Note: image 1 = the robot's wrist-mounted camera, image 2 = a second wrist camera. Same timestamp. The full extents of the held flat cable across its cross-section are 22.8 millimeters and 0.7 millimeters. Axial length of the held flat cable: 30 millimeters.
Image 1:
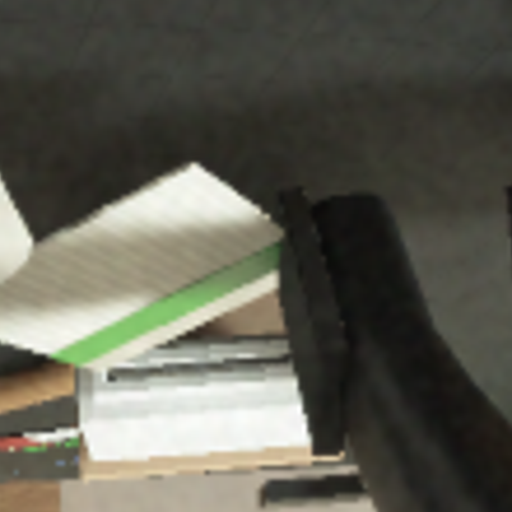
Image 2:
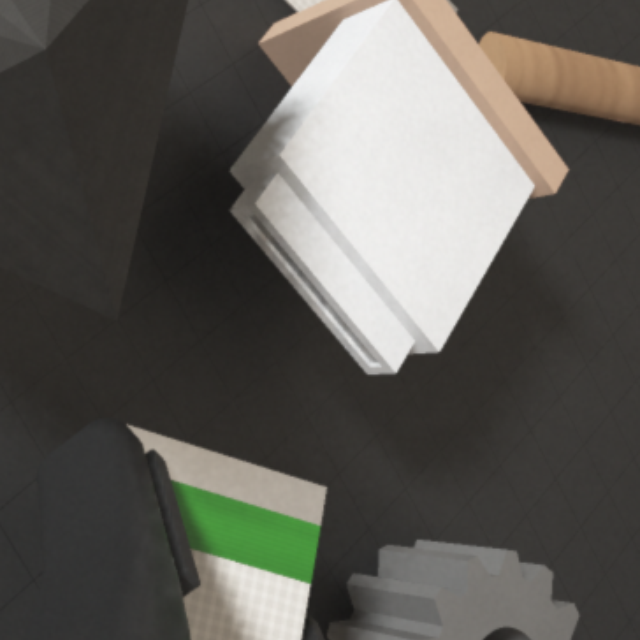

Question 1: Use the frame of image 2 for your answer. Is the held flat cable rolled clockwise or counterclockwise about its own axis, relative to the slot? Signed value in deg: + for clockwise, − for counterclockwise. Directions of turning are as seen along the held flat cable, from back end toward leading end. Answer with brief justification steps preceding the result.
Across its leading end, its midline runs from (126,425) to (322,486)
Matched to the slot, that would run from (141,423) to (304,487)
So it's rolled about 15° counterclockwise
Final answer: -15
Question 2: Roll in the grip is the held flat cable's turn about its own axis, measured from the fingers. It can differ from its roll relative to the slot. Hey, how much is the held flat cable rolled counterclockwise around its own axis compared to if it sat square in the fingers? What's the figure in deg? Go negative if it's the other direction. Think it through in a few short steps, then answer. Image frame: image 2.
Across its leading end, its midline runs from (126,425) to (322,486)
Square in the fingers, that would run from (141,423) to (304,487)
So it's rolled about 16° counterclockwise
Final answer: 16
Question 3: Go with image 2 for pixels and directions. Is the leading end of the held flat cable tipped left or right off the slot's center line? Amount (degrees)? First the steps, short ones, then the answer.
Leading end at (226,456)
10 mm back along its center line: (207,553)
If it were straight, that would be at (175,534)
The difference has a component of 37.8 px right
At about 10.49 px/mm, that's 37.8 / 10.49 = 3.6 mm
Its back end leans asin(3.6 / 10) = 21° that way, so its leading end points left
Final answer: left, 21°
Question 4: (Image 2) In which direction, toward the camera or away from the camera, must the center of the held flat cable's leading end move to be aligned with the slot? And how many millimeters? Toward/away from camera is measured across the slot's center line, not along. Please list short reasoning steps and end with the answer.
Image 2: leading end at (226,456), slot at (313,292)
Image 1: leading end at (210,315), slot at (220,364)
Let g be the gap along the axis, d the offset away from image 2's camera, and s the offset to the right in image 2
s ≈ 1.7 mm
In image 2 it looks 18.8 mm out along the axis: 0.84 g + 0.55 d = 18.8
In image 1 it looks -1.6 mm across the axis (right is positive): -0.74 d - 0.67 s = -1.6
Solving: g = 22.0 mm, d = 0.6 mm
Final answer: toward, 0.6 mm
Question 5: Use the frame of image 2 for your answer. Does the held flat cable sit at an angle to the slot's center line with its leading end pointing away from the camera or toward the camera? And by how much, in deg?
toward, 12°
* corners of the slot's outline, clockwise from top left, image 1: (107,368), (330,350), (331,360), (108,378)
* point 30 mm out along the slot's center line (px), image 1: (235,284)
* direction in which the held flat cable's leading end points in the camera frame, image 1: [0.33, 0.16, 0.93]
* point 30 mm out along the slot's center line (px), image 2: (172,505)
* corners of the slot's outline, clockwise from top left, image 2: (247,218), (253,216), (377,364), (370,364)
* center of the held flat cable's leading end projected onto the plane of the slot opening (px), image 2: (325,303)
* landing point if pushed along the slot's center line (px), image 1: (203,369)
